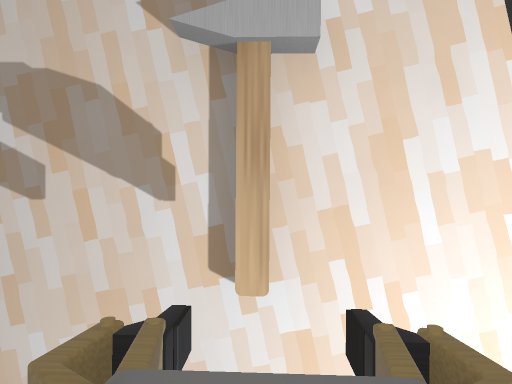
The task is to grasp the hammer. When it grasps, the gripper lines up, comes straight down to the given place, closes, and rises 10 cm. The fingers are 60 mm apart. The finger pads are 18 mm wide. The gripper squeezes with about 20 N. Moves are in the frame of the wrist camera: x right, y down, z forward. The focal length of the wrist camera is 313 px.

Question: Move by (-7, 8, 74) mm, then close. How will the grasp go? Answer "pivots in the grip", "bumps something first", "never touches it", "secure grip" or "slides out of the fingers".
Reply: pivots in the grip

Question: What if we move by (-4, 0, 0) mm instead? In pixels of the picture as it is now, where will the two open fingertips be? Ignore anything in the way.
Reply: (181, 327) and (335, 331)

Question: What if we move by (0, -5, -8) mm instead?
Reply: (187, 323) and (352, 327)

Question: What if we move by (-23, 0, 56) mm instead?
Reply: (171, 285) and (275, 287)

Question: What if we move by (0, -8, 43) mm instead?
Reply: (208, 276) and (321, 279)
